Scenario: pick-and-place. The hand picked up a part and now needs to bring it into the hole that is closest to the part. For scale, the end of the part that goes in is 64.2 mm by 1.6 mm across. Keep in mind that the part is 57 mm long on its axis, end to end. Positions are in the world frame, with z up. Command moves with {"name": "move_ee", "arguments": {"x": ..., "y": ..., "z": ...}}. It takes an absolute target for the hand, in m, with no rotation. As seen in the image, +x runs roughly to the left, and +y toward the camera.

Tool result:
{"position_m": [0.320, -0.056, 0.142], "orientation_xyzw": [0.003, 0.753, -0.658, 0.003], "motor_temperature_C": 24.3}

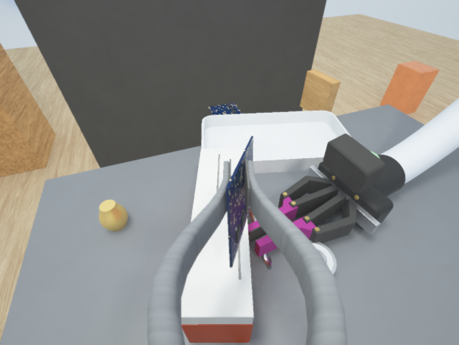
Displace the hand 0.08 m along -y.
{"name": "move_ee", "arguments": {"x": 0.320, "y": -0.136, "z": 0.142}}
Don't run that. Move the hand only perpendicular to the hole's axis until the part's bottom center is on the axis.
{"name": "move_ee", "arguments": {"x": 0.322, "y": -0.066, "z": 0.142}}
